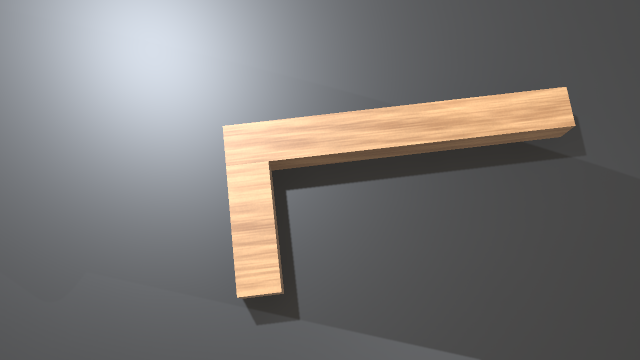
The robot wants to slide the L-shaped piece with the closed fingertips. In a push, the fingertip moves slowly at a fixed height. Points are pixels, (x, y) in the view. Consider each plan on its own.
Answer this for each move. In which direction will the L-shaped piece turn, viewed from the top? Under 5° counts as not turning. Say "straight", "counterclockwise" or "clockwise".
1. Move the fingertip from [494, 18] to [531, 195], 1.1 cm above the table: clockwise
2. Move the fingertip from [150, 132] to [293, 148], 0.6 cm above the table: straight
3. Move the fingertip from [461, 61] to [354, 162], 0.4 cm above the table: clockwise
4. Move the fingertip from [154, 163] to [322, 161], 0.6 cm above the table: straight
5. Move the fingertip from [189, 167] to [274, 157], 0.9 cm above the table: straight
